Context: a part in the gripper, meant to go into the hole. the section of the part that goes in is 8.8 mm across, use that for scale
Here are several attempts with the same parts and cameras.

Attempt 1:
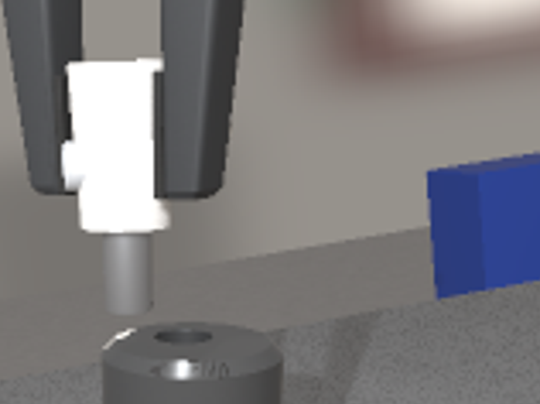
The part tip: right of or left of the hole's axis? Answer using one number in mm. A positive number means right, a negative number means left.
-9.7
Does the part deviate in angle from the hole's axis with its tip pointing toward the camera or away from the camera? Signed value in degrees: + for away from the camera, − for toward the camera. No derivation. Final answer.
1
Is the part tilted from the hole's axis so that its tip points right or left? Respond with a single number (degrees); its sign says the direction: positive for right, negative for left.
1
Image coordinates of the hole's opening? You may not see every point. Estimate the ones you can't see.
(183, 336)
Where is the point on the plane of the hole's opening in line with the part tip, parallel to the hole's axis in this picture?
(129, 329)
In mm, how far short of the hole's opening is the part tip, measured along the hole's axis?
3.7 mm

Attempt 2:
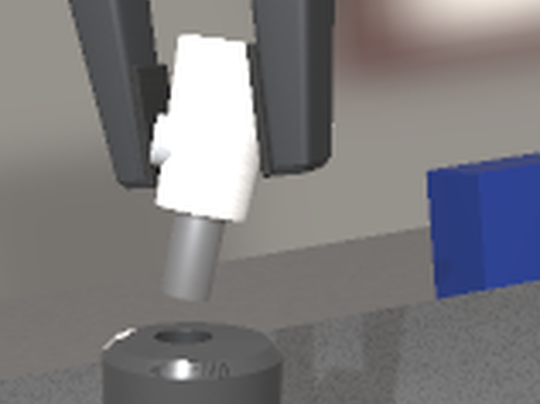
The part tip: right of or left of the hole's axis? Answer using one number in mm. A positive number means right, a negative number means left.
0.3
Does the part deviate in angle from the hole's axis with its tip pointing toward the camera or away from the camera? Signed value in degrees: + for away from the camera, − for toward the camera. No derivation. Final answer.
-1
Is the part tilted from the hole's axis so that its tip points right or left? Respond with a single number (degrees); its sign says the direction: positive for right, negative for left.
-11
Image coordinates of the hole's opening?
(183, 336)
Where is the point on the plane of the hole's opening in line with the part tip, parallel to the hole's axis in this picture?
(185, 332)
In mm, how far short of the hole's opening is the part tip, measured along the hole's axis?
6.7 mm

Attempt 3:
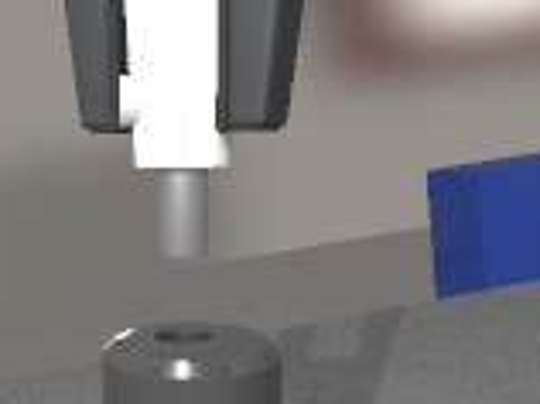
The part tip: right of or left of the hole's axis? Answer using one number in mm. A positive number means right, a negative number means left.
0.0
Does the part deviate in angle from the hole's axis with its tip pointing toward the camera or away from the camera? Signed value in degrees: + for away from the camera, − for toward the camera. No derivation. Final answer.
0
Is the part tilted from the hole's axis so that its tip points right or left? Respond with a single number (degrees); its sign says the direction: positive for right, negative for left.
0
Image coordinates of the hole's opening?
(183, 336)
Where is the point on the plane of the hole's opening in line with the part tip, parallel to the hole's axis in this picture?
(183, 336)
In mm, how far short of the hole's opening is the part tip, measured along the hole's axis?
14.6 mm

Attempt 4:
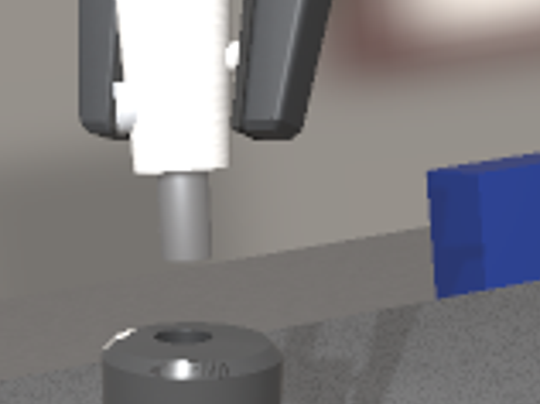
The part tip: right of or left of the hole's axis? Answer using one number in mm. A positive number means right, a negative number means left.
0.7
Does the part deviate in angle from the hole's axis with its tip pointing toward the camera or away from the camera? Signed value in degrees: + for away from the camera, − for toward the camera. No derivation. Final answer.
-1
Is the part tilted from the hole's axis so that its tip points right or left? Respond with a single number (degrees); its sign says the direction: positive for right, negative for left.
3
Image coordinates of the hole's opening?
(183, 336)
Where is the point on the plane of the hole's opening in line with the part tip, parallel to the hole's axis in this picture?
(187, 338)
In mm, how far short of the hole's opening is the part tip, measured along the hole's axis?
14.1 mm

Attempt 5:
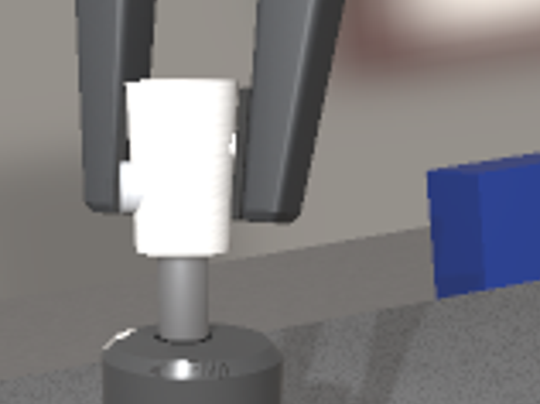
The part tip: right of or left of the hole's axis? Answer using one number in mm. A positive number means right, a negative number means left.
0.0
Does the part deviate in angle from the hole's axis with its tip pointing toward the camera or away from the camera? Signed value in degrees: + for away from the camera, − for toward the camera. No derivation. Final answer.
0
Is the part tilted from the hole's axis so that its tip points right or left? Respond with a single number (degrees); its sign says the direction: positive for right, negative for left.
0
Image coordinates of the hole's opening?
(183, 336)
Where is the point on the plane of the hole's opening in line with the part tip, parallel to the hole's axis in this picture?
(183, 336)
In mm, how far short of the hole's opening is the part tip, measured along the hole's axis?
0.2 mm

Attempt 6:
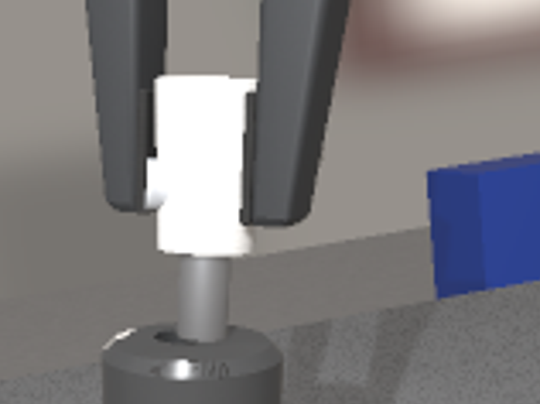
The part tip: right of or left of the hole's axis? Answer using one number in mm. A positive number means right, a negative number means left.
3.2
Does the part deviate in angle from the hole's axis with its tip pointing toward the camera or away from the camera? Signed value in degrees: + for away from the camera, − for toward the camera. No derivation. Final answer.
-1
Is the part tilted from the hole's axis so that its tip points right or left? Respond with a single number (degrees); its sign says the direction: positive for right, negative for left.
-2
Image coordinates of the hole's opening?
(183, 336)
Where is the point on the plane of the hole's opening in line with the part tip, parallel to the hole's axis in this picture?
(201, 338)
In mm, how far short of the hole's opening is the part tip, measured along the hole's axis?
0.3 mm

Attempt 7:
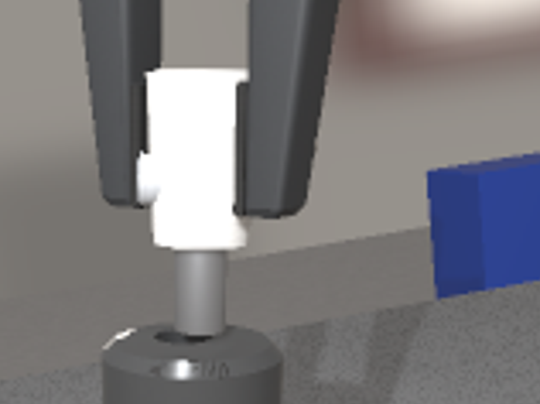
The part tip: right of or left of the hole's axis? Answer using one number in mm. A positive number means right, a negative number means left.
2.8
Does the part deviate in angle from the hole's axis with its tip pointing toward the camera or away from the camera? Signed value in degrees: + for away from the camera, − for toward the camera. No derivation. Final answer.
0
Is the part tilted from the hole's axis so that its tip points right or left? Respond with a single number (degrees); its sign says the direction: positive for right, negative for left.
-1
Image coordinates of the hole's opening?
(183, 336)
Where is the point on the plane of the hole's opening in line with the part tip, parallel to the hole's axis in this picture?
(199, 338)
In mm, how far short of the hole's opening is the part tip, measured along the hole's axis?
1.6 mm
